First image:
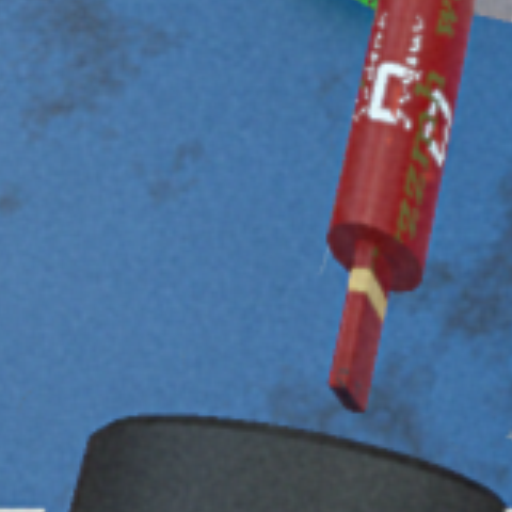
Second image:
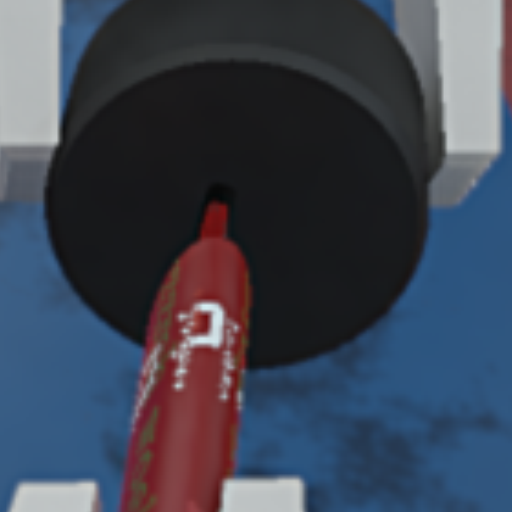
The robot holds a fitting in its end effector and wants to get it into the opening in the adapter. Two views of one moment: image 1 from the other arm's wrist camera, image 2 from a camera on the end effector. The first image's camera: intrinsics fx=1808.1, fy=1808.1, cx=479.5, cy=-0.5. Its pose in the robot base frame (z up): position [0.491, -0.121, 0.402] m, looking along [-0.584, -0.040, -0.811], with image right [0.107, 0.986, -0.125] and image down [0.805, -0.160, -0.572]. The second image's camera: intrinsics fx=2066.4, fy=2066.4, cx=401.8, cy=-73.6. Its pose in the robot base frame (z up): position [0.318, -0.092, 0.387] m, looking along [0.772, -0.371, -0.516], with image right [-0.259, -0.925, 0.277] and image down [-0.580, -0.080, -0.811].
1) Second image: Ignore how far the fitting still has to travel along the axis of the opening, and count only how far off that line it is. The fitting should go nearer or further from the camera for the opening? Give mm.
Further, 2 mm.

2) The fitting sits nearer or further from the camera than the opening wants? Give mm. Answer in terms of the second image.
Nearer, 2 mm.

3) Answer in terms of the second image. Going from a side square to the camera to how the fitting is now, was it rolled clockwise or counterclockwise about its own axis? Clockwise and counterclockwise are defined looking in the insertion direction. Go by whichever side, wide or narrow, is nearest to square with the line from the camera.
clockwise
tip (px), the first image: [346, 399]
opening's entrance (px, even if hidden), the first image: [332, 480]
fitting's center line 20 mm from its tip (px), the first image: [396, 153]
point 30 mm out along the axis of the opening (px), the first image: [407, 114]
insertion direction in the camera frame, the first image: [-0.17, 0.88, -0.44]
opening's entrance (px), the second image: [211, 229]
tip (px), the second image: [208, 243]
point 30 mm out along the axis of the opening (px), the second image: [181, 467]
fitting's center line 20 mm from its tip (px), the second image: [188, 400]
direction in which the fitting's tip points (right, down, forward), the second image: [-0.01, -0.42, 0.91]
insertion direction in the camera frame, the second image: [-0.01, -0.42, 0.91]
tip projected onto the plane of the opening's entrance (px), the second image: [213, 205]
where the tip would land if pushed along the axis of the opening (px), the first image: [331, 474]

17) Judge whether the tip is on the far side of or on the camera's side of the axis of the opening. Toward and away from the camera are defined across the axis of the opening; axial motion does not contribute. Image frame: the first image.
camera's side

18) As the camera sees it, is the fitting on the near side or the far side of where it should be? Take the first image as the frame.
the near side
